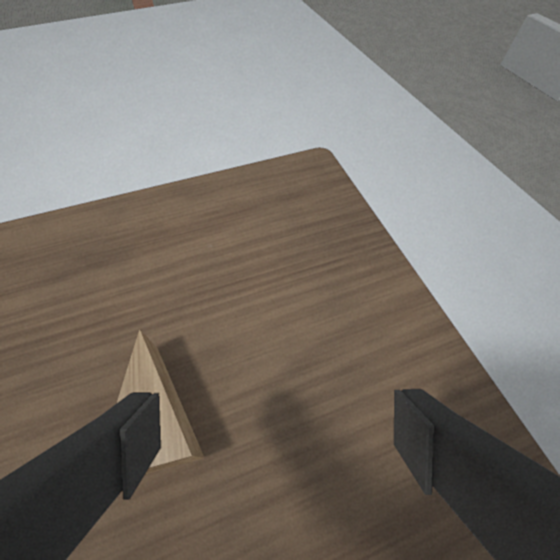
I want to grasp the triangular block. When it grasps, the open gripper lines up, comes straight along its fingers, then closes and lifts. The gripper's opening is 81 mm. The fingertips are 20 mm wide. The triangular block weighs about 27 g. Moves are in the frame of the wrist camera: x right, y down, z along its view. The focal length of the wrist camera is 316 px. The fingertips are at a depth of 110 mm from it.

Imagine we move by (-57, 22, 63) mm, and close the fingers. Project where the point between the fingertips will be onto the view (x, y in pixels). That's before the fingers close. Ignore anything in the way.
(174, 409)

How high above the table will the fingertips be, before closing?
11 mm

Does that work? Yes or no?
Yes

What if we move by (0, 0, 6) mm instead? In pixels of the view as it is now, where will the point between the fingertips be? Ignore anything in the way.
(277, 410)

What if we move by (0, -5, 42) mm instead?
(278, 370)
